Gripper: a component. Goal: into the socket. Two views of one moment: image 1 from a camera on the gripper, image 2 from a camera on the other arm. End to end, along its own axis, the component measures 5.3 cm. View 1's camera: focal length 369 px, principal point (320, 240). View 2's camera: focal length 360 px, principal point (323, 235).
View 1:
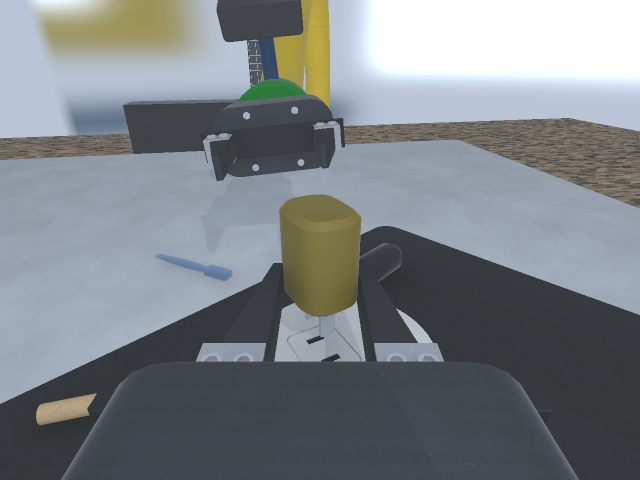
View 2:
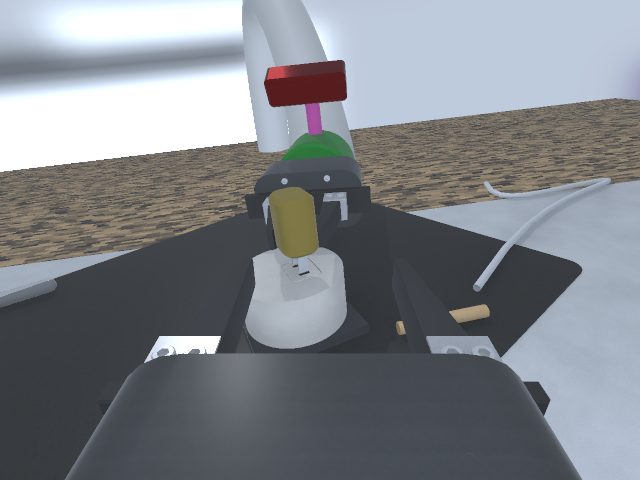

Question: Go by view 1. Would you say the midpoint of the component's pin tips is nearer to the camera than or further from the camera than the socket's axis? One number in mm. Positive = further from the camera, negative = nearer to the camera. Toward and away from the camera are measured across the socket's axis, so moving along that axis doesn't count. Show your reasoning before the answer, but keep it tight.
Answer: View 1: lower end at (319, 325), socket at (322, 348)
View 2: lower end at (300, 267), socket at (300, 269)
Let g be the gap along the axis, d the offset away from view 1's camera, and s the offset to the right in view 1
s ≈ -1.5 mm
In view 1 it looks 9.3 mm out along the axis: 0.73 g + 0.68 d = 9.3
In view 2 it looks 1.1 mm out along the axis: 0.86 g - 0.49 d + 0.11 s = 1.1
Solving: g = 5.7 mm, d = 7.5 mm
So: 7.5
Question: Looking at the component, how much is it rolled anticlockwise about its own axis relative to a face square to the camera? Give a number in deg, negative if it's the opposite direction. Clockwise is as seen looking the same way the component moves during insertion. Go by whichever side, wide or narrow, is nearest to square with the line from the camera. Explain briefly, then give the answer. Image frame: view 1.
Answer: Across its lower end, its midline runs from (312, 327) to (325, 323)
Square to the camera, that would run from (311, 325) to (326, 325)
So it's rolled about 29° anticlockwise
So: 29
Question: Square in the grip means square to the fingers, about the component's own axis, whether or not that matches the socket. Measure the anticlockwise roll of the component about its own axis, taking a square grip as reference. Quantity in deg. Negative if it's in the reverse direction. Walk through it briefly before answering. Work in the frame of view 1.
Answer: Across its lower end, its midline runs from (312, 327) to (325, 323)
Square in the fingers, that would run from (311, 325) to (326, 325)
So it's rolled about 29° anticlockwise
So: 29
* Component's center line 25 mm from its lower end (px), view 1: (319, 274)
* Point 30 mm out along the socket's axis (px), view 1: (323, 286)
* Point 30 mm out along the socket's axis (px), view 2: (295, 230)
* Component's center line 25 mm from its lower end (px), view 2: (295, 234)
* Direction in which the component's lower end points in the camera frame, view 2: [0.10, 0.89, 0.44]
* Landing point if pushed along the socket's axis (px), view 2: (301, 275)
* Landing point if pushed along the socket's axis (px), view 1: (319, 336)
